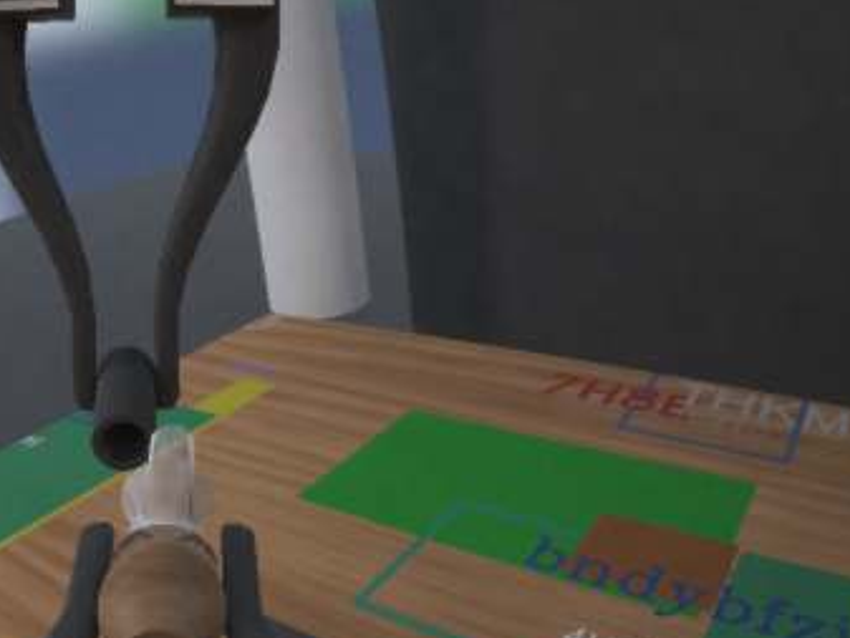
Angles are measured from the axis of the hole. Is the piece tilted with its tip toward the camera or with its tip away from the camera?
It's tilted 2° with its tip away from the camera.
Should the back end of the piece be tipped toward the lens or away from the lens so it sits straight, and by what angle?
Away from the lens, 2°
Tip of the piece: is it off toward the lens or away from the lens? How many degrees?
Away from the lens, 2°
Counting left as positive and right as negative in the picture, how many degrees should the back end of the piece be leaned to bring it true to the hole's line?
-3°
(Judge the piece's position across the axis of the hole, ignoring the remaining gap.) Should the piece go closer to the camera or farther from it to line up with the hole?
Farther
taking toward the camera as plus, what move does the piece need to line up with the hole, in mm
-1.5 mm
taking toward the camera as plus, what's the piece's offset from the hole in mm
+1.5 mm
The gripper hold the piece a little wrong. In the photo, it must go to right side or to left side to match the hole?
Left side
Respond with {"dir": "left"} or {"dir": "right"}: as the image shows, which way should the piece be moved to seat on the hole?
{"dir": "left"}
